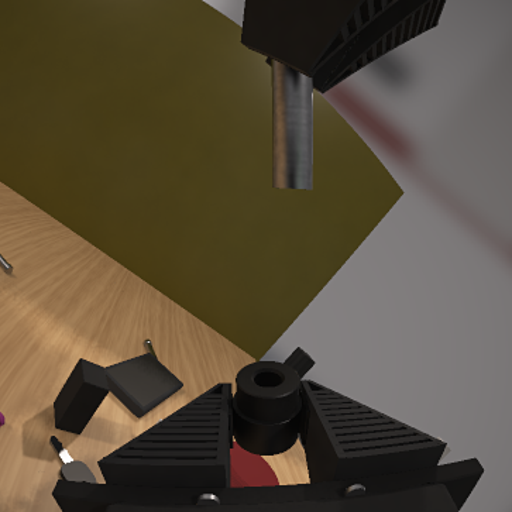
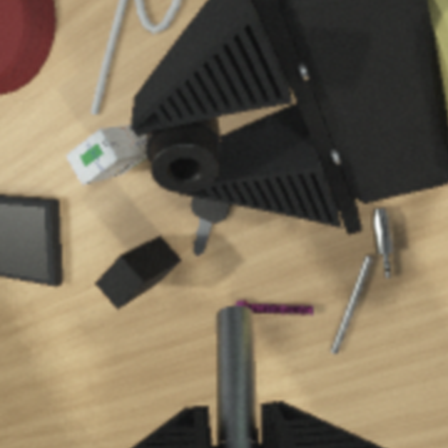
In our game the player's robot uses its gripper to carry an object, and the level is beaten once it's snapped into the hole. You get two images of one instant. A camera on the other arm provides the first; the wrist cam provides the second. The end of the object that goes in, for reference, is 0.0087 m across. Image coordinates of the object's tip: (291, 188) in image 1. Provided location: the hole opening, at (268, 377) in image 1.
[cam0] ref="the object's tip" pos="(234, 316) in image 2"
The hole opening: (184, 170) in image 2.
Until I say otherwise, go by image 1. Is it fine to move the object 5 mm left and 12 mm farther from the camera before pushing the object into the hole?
Not yet. Swing the object's rear end 2.7° closer to the camera, pivoting on its leading end. Then make that move, and guide it straight in.
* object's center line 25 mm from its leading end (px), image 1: (292, 81)
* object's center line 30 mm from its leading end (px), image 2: (237, 439)
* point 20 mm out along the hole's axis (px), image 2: (187, 219)
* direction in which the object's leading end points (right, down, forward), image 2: [0.03, -0.87, 0.49]
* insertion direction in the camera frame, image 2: [-0.02, -0.87, 0.49]
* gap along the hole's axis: 57 mm
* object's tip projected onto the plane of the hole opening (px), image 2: (217, 149)
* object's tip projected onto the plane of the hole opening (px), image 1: (283, 401)
